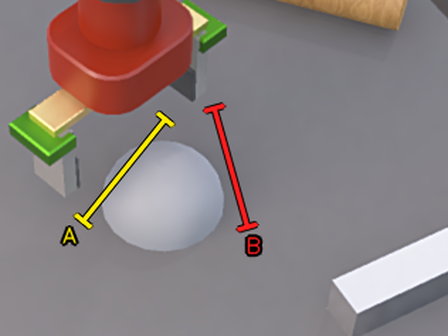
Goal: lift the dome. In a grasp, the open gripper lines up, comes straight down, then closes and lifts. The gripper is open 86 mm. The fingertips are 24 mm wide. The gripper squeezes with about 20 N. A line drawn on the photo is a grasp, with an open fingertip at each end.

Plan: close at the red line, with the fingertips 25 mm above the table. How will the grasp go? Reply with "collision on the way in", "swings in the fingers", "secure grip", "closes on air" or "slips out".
closes on air
